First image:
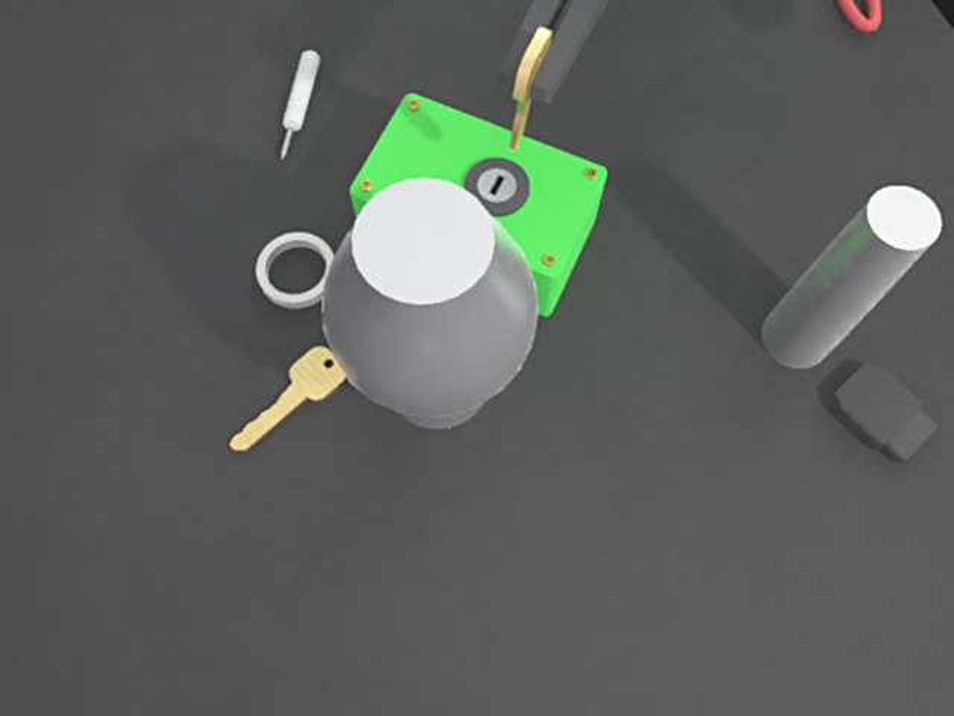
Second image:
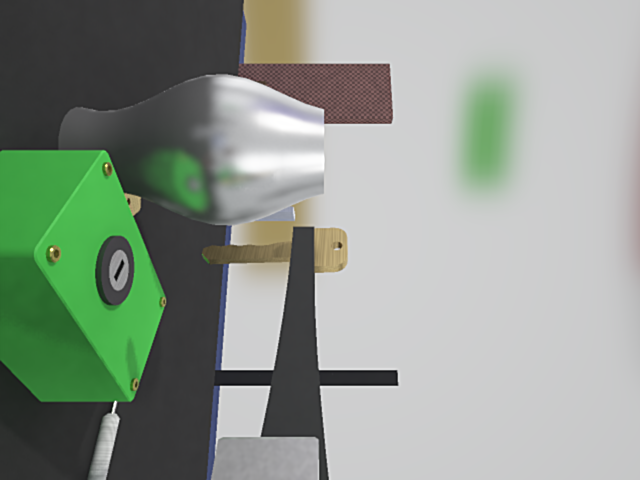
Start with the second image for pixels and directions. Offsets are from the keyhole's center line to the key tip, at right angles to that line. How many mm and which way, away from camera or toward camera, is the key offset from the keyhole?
3 mm toward the camera.
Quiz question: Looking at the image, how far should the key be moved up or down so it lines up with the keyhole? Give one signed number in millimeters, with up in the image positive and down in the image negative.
-6 mm
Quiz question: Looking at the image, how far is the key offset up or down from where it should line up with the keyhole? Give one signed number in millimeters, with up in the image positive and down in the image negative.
+6 mm
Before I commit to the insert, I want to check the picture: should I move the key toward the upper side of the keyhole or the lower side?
Move it toward the lower side in the picture.
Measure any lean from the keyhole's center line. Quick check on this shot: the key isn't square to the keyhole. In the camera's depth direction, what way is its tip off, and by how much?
Away from the camera, 5°
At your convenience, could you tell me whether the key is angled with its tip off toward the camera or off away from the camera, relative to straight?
Away
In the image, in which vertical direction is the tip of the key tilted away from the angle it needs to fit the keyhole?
Down
